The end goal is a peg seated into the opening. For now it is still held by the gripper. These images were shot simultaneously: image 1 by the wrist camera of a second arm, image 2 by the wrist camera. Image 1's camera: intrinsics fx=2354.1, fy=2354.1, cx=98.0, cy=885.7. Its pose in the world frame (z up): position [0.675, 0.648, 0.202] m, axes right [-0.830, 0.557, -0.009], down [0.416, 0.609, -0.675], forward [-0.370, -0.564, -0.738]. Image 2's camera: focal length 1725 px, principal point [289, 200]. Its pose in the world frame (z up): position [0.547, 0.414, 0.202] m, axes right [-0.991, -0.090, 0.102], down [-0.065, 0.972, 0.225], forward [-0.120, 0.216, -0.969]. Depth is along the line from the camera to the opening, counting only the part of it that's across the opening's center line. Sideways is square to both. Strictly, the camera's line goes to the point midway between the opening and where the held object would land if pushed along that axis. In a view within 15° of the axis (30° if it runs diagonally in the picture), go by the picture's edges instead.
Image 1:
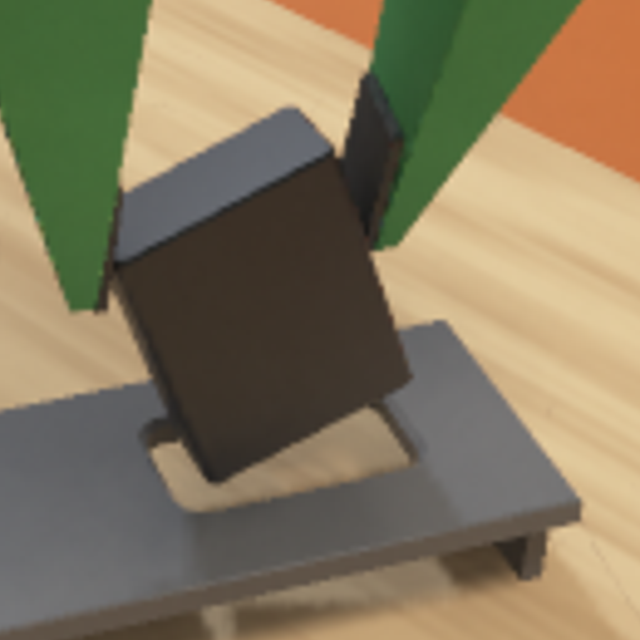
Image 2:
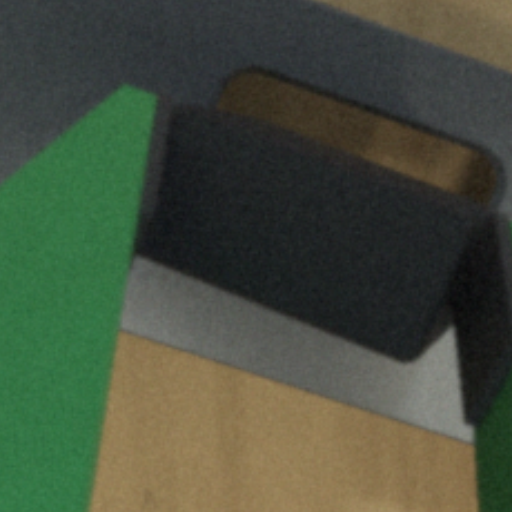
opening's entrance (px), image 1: [282, 442]
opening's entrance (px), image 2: [342, 193]
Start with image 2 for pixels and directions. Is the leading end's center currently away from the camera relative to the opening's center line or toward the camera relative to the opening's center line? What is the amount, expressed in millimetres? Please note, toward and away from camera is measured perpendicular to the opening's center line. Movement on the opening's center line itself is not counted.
1.6 mm away
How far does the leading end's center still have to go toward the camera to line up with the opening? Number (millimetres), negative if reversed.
1.6
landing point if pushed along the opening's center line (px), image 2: [341, 210]
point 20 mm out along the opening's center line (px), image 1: [290, 310]
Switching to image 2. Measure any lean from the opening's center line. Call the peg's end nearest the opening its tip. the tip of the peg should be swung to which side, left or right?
left
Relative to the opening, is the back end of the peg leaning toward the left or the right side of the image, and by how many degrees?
Toward the left side, 7.5 degrees
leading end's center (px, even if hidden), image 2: [349, 224]
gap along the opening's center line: 6.5 mm
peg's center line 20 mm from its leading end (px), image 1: [244, 282]
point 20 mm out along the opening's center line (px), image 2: [369, 237]
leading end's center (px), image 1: [294, 408]
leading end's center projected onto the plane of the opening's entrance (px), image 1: [291, 450]
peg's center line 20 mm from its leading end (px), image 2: [319, 228]
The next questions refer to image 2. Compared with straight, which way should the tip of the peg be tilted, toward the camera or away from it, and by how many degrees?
Toward the camera, 19.0°
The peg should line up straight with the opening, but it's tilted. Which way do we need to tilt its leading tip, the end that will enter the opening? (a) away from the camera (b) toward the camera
b
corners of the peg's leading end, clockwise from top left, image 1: [179, 434], [371, 332], [412, 382], [214, 487]
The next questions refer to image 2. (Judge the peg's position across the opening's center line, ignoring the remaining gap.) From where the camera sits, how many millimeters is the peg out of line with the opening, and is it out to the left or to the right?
1.1 mm, to the left
